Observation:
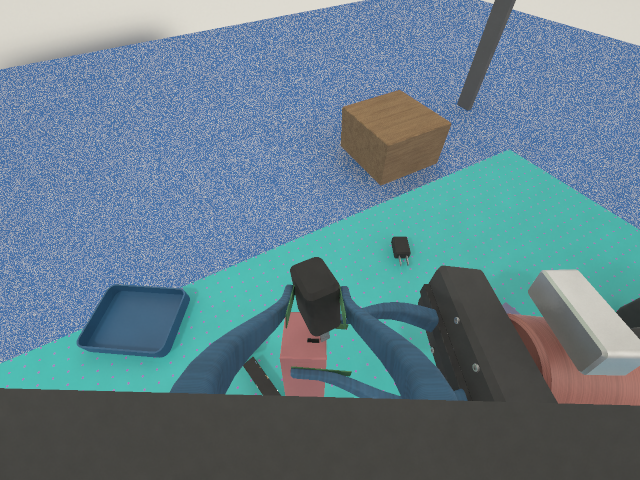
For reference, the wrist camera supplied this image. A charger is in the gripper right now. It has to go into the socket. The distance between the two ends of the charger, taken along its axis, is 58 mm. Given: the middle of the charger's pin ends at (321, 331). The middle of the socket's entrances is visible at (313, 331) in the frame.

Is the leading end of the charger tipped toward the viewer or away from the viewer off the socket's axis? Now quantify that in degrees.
Away, 1.4 degrees

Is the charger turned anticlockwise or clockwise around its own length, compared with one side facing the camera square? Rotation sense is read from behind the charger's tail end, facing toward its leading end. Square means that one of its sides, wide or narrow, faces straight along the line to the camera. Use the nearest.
Anticlockwise

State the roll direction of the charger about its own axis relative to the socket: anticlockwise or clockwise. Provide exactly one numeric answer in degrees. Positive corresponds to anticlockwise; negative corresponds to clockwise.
26.2

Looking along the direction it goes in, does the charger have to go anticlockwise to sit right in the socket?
No

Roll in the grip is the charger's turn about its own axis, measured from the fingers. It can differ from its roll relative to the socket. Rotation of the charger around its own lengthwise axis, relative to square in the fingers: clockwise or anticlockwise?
Anticlockwise
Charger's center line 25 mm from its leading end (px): (318, 310)
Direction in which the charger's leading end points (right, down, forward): [0.08, 0.74, 0.66]
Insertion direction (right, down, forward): [-0.01, 0.76, 0.65]
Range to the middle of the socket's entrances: 20.0 cm
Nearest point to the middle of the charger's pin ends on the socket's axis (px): (313, 331)
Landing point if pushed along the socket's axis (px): (320, 332)
